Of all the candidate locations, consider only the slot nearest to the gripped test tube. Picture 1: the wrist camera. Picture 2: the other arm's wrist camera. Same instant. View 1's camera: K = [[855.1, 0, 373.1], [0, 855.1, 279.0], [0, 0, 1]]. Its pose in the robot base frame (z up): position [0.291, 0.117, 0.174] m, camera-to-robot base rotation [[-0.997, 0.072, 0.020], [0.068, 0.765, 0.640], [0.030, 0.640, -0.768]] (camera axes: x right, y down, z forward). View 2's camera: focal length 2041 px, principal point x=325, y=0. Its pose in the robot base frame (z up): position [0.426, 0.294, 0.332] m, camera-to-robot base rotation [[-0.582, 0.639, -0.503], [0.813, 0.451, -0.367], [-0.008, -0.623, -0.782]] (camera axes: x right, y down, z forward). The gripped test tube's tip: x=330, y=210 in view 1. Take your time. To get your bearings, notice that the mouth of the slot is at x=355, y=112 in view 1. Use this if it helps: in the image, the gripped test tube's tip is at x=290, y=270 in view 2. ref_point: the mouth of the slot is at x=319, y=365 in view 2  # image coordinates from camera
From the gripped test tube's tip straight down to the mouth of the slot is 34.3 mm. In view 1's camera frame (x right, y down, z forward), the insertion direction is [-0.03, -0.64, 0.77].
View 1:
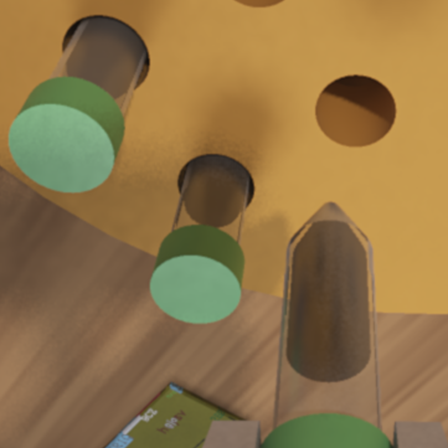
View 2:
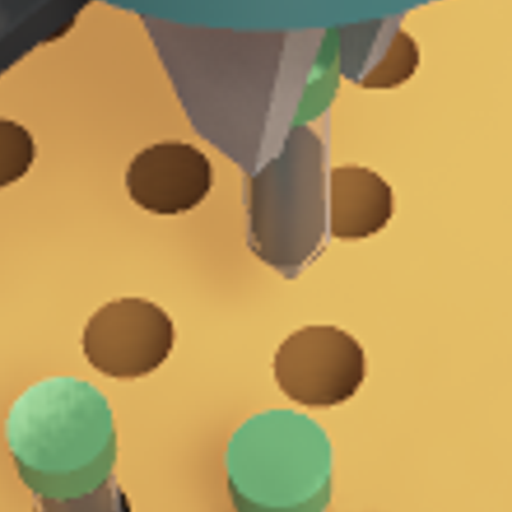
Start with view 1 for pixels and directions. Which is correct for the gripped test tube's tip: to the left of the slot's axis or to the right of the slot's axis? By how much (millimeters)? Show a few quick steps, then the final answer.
Leading end at x=330, y=210, slot at x=355, y=112
Gap along the axis ≈ 34.3 mm
Pushed straight in, it lands at x=332, y=104
Its miss has a component of 23.7 px to the left
Scale that way ≈ 5.32 px/mm
Offset = 23.7 / 5.32 = 4.5 mm
=> left, 4.5 mm
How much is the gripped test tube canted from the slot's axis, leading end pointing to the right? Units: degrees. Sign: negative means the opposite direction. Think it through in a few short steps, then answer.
Leading end at x=330, y=210
30 mm back along its center line: x=328, y=343
If it were straight, that would be at x=328, y=343
The difference has a component of 0.0 px to the right
At about 7.73 px/mm, that's 0.0 / 7.73 = 0.0 mm
Its tail end leans asin(0.0 / 30) = 0° that way
=> 0
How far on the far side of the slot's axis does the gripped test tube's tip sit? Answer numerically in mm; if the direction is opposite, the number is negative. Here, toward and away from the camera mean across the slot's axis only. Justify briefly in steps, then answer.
View 1: leading end at x=330, y=210, slot at x=355, y=112
View 2: leading end at x=290, y=270, slot at x=319, y=365
Let g be the gap along the axis, d the offset away from view 1's camera, and s the offset to the right in view 1
s ≈ -4.5 mm
In view 1 it looks 15.0 mm out along the axis: 0.48 g + 0.88 d + 0.02 s = 15.0
In view 2 it looks 14.3 mm out along the axis: 0.48 g - 0.58 d + 0.66 s = 14.3
Solving: g = 34.2 mm, d = -1.5 mm
=> -1.5
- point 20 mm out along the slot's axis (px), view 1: x=357, y=169
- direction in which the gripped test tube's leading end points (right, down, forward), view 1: [-0.03, -0.64, 0.77]
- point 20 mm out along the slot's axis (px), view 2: x=318, y=304
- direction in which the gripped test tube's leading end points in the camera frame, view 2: [0.01, 0.62, 0.78]
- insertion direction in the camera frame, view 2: [0.01, 0.62, 0.78]
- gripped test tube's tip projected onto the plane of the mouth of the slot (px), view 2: x=294, y=378
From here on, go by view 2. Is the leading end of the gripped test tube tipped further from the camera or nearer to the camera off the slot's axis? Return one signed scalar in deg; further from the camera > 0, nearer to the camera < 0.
0
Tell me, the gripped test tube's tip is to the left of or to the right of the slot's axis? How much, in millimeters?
left, 4.2 mm
